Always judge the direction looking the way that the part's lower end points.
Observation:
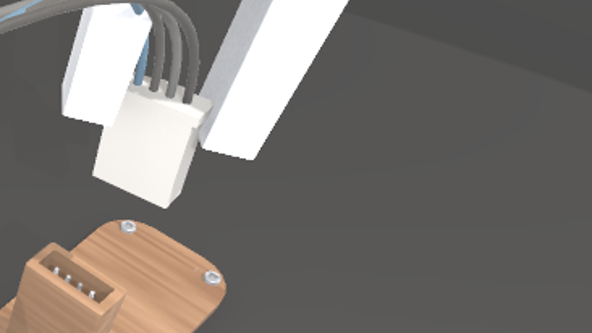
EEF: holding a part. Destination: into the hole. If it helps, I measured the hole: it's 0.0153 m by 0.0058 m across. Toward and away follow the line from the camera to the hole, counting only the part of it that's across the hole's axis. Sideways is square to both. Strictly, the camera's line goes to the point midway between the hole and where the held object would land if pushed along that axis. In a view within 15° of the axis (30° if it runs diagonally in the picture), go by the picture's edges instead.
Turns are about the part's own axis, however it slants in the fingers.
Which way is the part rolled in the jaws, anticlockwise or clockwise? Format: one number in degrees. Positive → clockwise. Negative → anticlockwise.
28.6
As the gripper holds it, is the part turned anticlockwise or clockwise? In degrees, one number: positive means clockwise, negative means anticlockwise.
28.6
